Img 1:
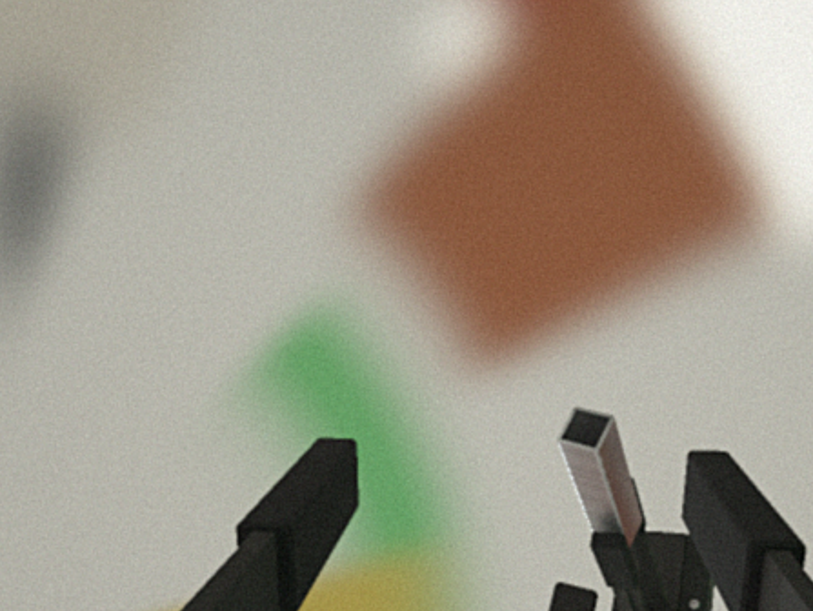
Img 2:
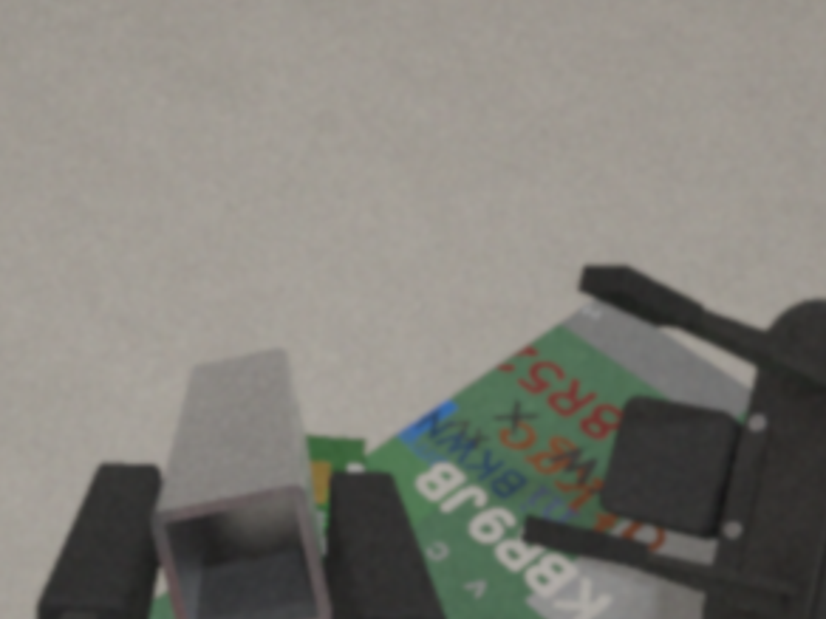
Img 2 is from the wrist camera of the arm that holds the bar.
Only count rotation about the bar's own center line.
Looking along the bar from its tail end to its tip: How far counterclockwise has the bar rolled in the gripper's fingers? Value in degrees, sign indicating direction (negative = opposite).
14

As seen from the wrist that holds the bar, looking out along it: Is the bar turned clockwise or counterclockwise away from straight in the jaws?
counterclockwise

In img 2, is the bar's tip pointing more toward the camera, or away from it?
away
